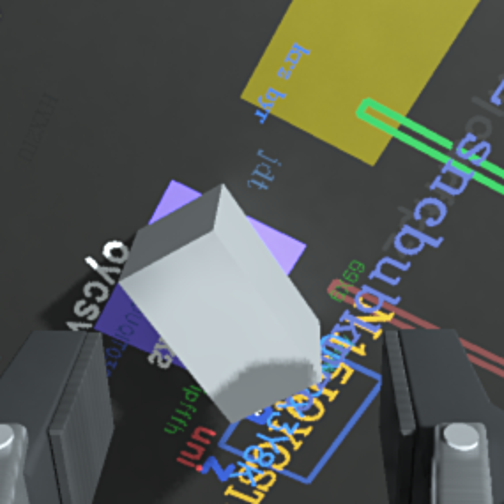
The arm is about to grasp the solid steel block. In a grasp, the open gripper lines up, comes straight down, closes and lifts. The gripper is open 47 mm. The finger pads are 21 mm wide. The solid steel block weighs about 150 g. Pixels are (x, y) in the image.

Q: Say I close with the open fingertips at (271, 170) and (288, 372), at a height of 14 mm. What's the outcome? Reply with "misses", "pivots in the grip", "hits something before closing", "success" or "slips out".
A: hits something before closing
